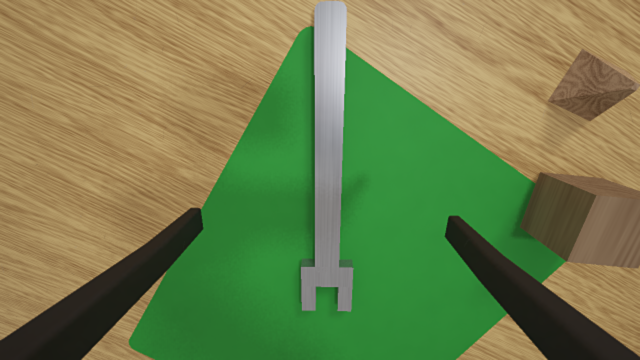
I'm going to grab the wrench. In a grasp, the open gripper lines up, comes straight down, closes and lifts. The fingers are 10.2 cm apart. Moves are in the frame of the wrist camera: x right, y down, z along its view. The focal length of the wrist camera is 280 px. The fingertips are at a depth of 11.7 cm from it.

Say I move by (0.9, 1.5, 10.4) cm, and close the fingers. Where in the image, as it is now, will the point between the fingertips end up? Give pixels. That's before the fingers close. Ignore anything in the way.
(332, 221)

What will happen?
It's held firmly, and lifts cleanly.
